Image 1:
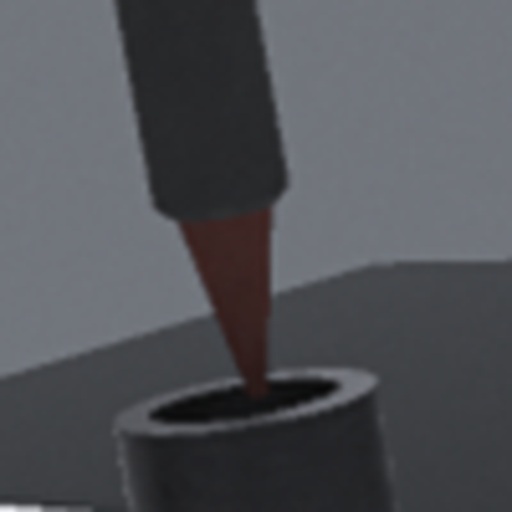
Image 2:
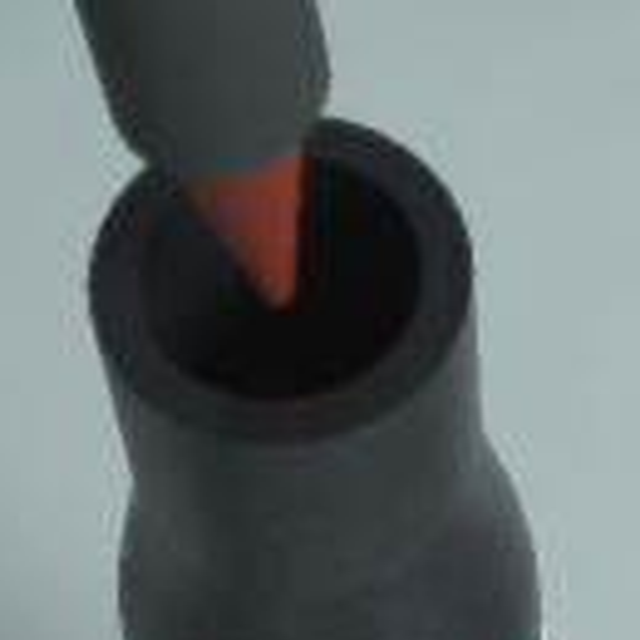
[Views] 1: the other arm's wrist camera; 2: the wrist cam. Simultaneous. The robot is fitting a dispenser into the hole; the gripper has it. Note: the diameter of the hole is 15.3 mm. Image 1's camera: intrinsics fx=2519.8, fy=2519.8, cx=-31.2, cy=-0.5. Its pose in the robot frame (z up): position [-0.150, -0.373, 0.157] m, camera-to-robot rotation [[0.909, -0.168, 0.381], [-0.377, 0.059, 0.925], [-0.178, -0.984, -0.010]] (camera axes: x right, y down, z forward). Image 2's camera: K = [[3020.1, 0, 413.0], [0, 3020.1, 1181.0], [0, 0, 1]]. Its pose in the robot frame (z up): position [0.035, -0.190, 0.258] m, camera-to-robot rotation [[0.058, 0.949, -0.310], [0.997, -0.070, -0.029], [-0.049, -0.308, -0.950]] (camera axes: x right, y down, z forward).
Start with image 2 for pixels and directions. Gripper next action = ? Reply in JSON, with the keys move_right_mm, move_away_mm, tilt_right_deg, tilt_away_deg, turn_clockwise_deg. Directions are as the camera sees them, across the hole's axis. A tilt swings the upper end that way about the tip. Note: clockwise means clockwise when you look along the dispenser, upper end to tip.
{"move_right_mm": 0.3, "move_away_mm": 1.1, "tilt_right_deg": 4, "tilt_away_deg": -3, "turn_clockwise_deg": 0}
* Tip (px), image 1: [257, 394]
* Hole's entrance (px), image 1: [244, 400]
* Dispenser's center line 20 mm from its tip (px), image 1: [211, 145]
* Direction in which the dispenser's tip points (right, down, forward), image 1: [0.19, 0.98, 0.10]
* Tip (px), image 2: [276, 292]
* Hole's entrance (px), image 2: [279, 276]
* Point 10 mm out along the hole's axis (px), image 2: [261, 157]
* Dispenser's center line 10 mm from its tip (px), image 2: [242, 168]
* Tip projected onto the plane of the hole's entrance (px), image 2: [277, 294]
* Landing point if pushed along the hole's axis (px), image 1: [258, 397]
